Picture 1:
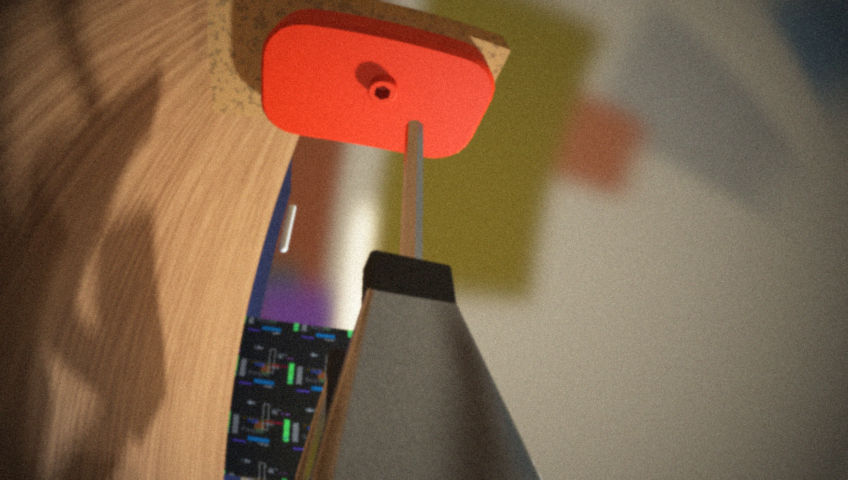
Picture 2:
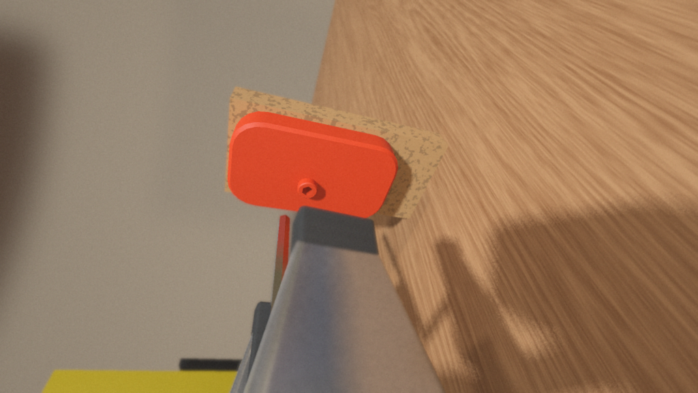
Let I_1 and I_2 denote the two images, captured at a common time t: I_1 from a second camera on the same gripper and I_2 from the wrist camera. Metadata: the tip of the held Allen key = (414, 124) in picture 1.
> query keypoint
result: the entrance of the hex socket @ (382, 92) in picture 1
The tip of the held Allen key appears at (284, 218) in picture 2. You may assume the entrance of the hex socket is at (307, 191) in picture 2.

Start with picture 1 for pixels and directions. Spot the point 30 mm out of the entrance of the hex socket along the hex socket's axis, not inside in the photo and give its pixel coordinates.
(374, 170)
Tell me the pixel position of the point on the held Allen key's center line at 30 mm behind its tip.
(411, 244)
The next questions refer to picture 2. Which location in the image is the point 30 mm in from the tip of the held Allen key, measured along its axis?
(280, 278)
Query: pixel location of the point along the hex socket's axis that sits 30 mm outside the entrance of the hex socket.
(307, 248)
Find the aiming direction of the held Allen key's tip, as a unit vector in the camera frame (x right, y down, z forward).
[-0.14, -0.48, 0.87]
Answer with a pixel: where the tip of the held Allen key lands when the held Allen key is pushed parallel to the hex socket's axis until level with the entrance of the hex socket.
(286, 192)
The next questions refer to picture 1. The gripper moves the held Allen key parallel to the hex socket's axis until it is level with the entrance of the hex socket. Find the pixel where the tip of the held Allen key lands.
(413, 91)
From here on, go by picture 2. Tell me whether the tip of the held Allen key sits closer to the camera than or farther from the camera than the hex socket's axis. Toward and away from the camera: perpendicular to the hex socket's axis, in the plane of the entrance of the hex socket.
farther
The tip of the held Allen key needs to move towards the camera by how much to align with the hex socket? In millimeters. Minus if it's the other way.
+1
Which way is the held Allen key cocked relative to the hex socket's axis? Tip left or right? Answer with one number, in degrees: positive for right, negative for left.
-1
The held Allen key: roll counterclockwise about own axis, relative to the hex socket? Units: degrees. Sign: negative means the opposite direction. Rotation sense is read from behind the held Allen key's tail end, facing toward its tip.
-6
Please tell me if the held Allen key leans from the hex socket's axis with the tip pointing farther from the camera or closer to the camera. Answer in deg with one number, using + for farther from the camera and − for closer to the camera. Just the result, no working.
+10
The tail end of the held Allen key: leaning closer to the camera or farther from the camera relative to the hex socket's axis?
closer
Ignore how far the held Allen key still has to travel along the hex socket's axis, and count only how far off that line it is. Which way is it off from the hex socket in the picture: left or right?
Left
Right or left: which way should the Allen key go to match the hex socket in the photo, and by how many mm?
Right, 8 mm
